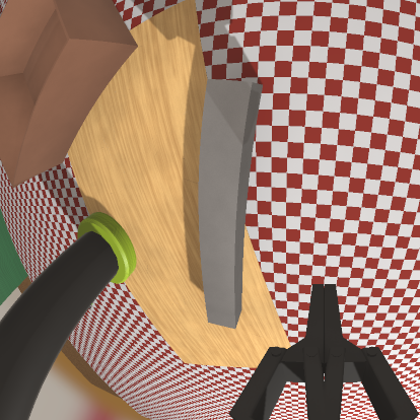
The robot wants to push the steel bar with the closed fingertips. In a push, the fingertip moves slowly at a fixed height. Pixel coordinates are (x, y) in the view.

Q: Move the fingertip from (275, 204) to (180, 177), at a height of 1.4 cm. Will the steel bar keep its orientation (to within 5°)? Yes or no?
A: No
